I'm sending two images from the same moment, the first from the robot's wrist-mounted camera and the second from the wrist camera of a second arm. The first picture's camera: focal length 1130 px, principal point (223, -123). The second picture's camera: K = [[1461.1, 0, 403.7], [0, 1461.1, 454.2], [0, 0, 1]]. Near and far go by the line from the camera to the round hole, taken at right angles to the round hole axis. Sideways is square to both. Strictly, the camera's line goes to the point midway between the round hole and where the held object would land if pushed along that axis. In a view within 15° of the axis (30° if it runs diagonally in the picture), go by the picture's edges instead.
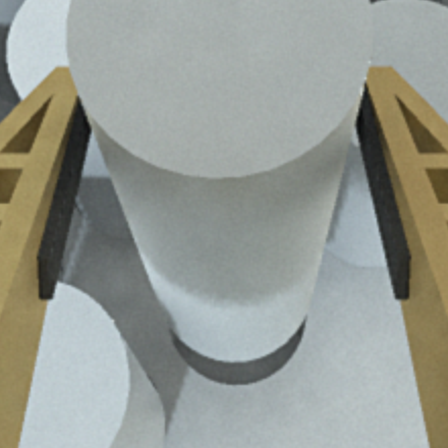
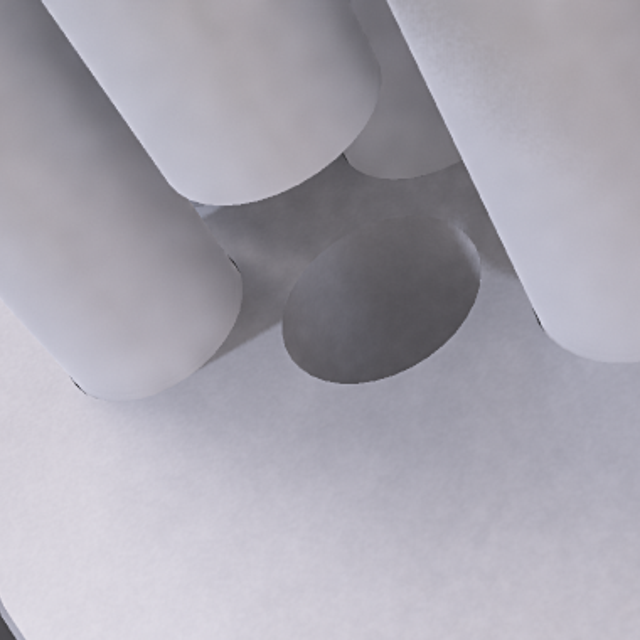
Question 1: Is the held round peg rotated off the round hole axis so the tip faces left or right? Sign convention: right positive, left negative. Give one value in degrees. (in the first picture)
0

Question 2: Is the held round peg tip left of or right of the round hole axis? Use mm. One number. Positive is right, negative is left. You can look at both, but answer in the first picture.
0.0

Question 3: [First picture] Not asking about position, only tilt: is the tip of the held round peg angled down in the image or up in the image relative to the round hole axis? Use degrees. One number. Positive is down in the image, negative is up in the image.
0
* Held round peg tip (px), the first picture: (234, 276)
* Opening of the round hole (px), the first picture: (236, 308)
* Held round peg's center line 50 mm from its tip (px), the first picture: (230, 201)
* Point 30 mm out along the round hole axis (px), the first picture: (234, 278)
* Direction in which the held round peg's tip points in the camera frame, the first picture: [0.02, 0.51, 0.86]
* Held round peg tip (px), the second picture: (269, 114)
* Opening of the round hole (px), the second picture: (379, 296)
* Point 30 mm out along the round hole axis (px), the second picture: (279, 130)
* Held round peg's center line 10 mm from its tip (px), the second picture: (228, 46)
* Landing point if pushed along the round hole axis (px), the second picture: (378, 297)
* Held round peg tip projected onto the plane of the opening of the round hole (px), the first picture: (236, 309)
